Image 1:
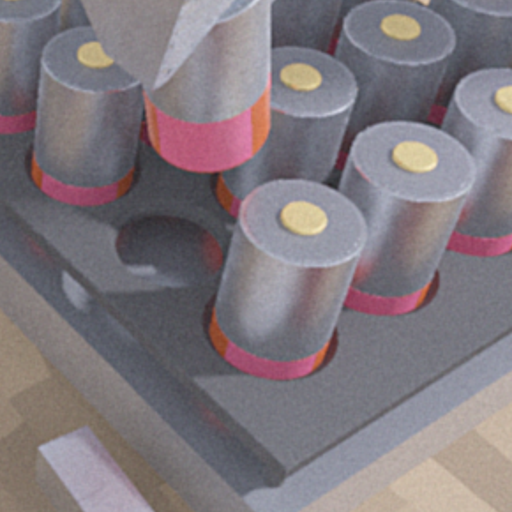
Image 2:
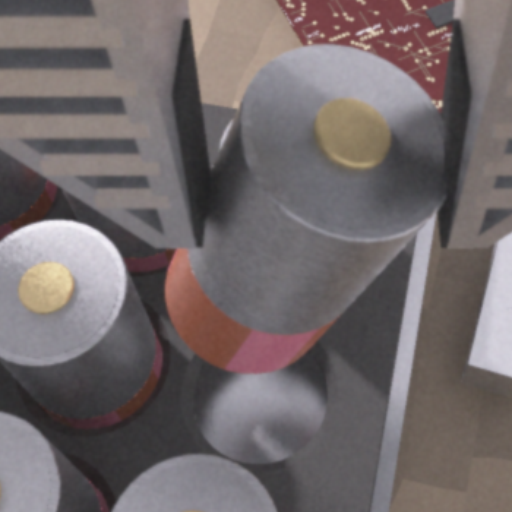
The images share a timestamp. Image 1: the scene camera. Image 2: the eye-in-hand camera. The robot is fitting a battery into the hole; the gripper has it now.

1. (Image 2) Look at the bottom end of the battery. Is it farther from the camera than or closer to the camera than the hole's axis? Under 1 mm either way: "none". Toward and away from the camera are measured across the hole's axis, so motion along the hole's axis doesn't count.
farther
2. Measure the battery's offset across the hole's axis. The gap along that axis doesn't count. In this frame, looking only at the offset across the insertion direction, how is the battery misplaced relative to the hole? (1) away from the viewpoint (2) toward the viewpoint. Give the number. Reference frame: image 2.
1
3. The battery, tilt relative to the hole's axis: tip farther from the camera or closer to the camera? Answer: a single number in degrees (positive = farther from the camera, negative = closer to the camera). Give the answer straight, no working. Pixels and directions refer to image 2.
4
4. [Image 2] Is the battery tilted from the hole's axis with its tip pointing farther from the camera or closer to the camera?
farther
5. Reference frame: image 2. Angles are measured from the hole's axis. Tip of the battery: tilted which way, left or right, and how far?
17° to the left
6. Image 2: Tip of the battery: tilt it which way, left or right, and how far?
17° to the right
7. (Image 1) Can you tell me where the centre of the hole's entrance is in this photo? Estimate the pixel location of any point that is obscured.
x=170, y=241
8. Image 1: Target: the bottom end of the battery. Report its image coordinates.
x=208, y=124
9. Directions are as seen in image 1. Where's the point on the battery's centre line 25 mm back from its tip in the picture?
x=204, y=53
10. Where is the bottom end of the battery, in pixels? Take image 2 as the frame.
x=246, y=295
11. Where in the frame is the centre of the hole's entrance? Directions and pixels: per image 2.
x=259, y=392
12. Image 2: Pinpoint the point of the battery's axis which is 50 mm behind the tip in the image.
x=350, y=136
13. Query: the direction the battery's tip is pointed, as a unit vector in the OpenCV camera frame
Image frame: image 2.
[-0.30, 0.46, 0.84]
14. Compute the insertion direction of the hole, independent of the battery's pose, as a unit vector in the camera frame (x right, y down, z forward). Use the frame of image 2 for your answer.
[0.00, 0.49, 0.87]
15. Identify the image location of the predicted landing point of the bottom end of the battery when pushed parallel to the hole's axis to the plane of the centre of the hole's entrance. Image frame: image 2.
x=261, y=374
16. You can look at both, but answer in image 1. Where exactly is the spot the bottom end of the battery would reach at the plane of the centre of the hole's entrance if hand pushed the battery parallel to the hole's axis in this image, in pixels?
x=181, y=249
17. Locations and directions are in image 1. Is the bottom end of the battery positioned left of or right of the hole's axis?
right
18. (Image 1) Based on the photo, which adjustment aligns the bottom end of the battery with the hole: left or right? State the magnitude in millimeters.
left, 3.0 mm
